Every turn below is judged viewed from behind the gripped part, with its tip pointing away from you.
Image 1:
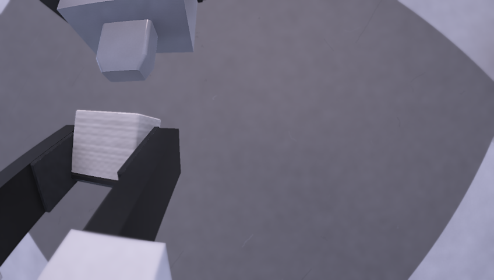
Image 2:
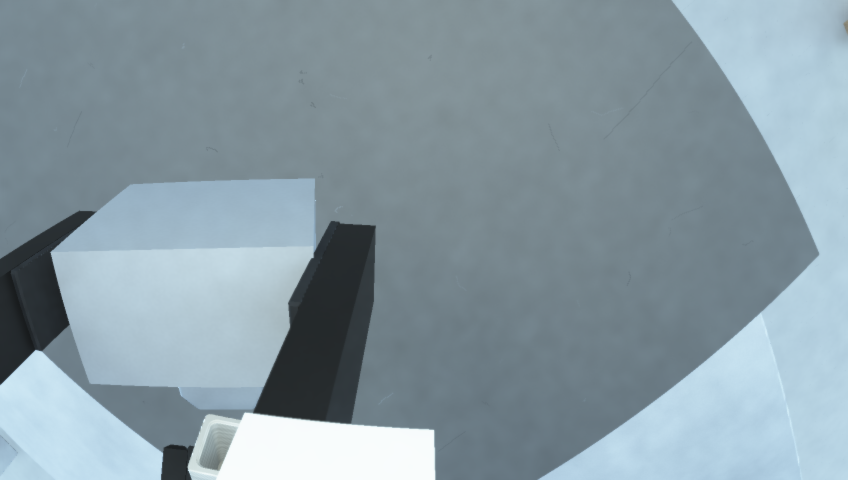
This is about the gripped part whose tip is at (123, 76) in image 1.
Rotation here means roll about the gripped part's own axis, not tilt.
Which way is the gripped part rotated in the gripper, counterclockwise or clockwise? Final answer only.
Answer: Counterclockwise
